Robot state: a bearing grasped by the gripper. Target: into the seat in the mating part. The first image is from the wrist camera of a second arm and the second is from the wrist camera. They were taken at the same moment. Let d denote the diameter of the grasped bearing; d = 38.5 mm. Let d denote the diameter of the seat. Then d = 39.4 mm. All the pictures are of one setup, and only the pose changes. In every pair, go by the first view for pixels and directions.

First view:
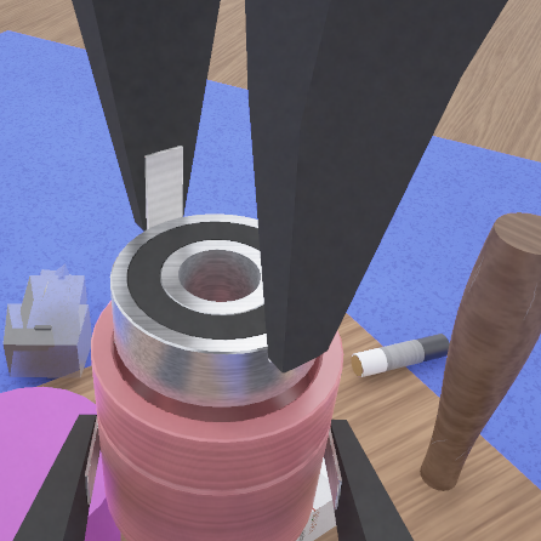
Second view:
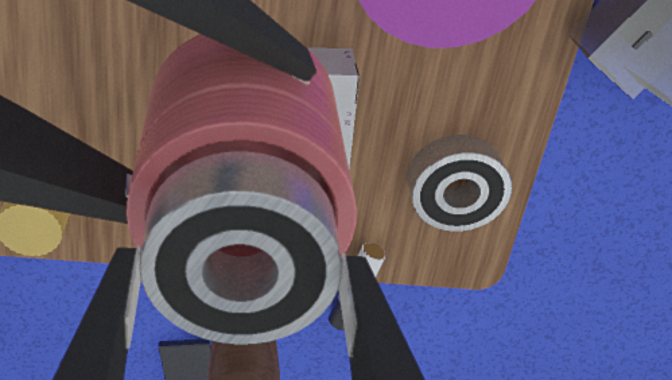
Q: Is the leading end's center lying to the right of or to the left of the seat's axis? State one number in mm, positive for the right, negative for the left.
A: -0.1
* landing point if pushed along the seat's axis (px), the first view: (216, 339)

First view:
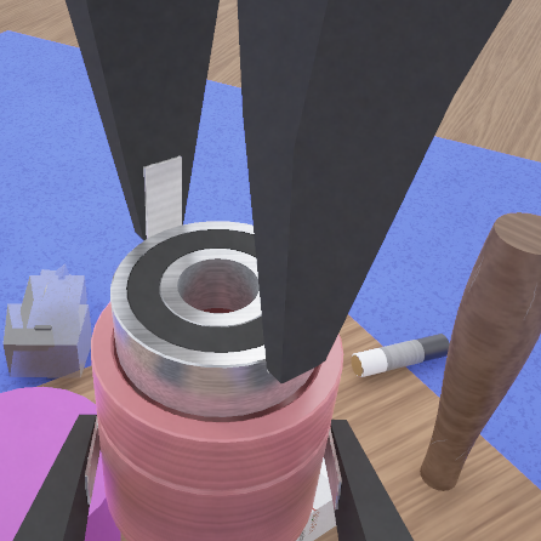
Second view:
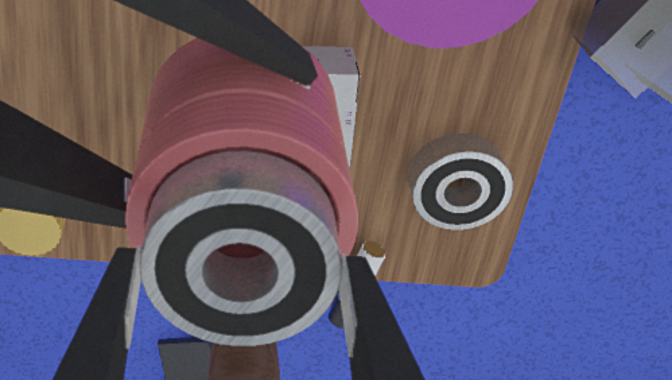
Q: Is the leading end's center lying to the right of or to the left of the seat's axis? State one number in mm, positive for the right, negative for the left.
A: 0.1
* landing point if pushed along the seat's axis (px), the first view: (217, 338)

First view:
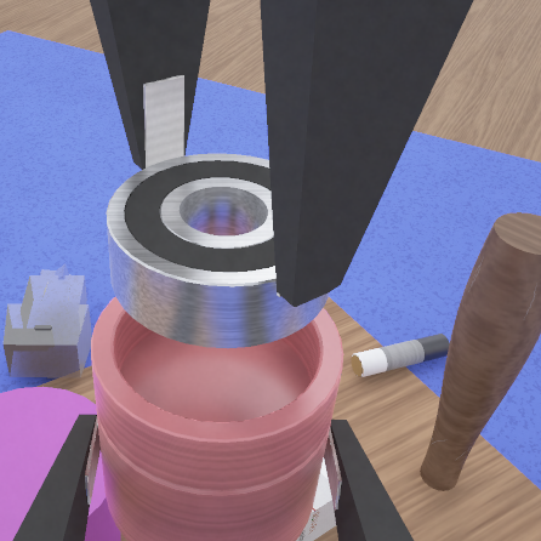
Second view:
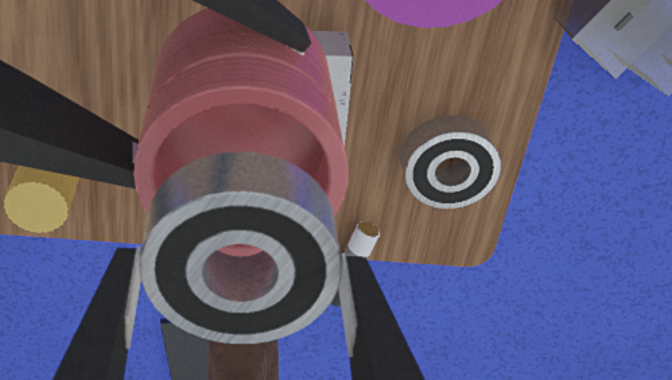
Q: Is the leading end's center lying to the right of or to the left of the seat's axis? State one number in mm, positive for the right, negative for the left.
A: 0.0
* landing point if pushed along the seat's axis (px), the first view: (216, 338)

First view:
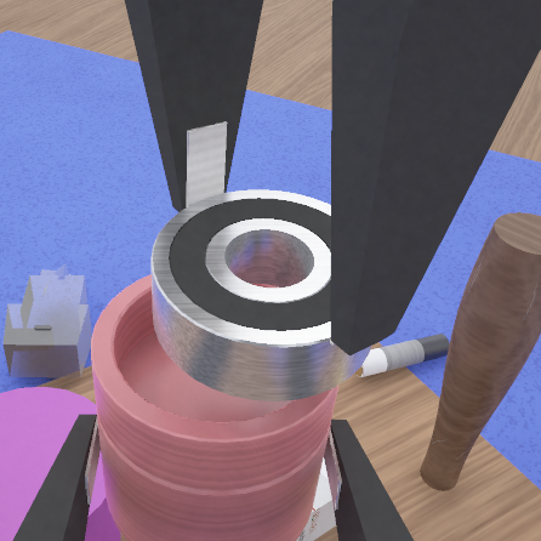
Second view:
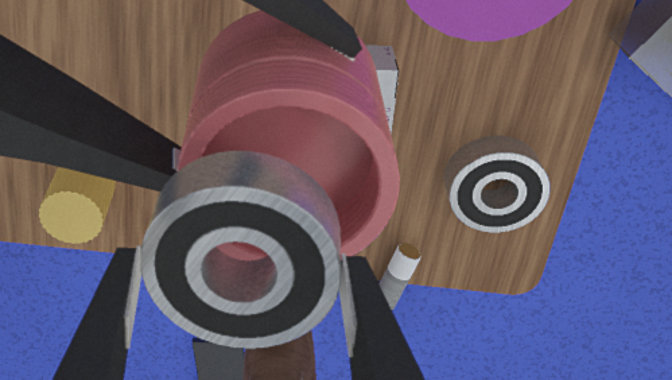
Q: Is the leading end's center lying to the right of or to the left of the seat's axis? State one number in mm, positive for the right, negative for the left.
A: 8.0
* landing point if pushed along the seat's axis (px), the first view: (257, 358)

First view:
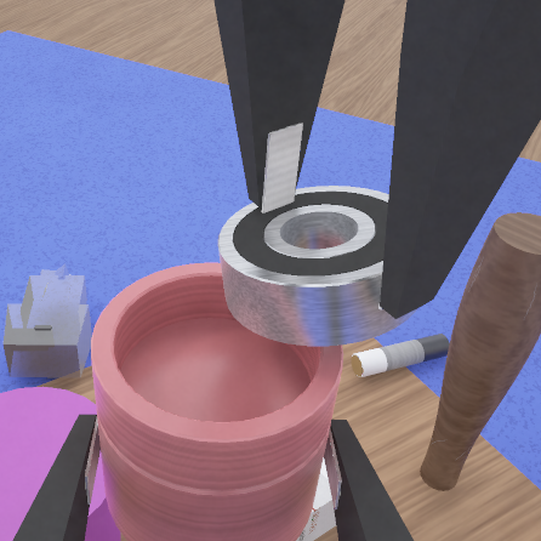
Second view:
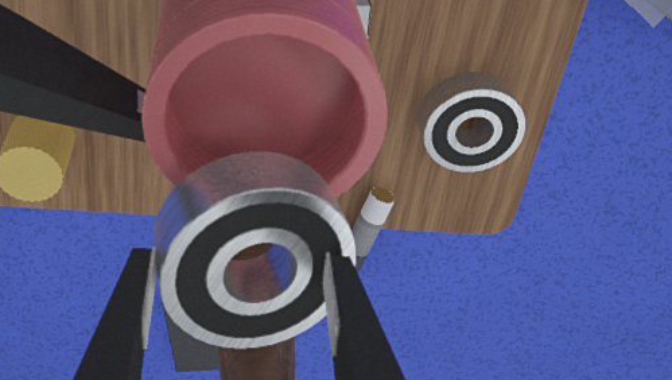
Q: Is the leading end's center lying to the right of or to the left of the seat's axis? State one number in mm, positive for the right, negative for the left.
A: 19.0
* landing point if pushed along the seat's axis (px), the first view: (318, 305)

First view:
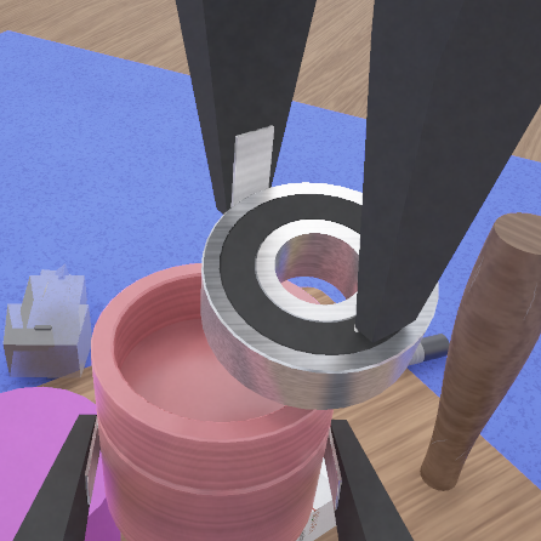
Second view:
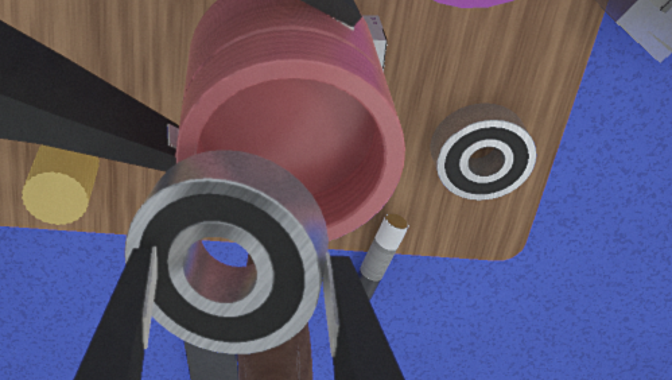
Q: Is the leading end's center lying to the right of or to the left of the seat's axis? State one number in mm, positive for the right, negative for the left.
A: 16.1
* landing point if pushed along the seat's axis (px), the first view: (301, 351)
